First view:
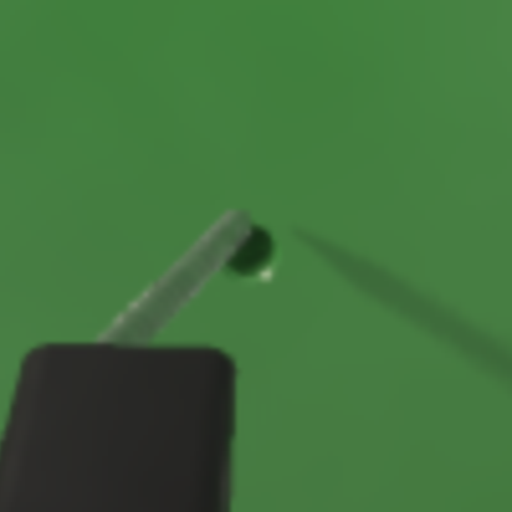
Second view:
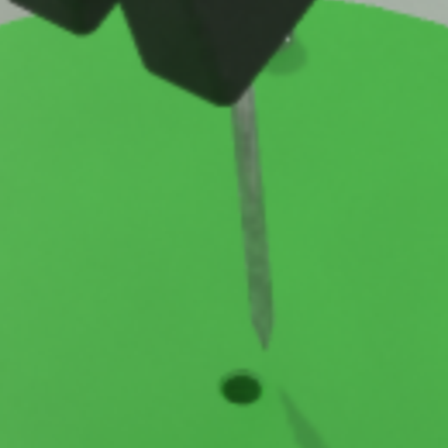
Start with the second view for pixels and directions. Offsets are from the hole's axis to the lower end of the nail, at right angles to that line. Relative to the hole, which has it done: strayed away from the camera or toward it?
away

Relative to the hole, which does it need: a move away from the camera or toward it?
toward

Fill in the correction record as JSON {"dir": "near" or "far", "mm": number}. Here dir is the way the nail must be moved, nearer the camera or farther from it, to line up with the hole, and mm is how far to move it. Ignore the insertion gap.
{"dir": "near", "mm": 2.8}

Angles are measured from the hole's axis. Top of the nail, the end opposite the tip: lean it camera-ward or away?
Camera-ward

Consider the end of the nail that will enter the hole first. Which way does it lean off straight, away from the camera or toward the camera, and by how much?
Toward the camera, 13°

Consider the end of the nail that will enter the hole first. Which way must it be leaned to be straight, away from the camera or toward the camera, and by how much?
Away from the camera, 13°

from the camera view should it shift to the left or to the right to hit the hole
to the left

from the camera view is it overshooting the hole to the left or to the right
to the right

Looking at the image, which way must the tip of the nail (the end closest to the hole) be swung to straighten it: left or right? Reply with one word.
left
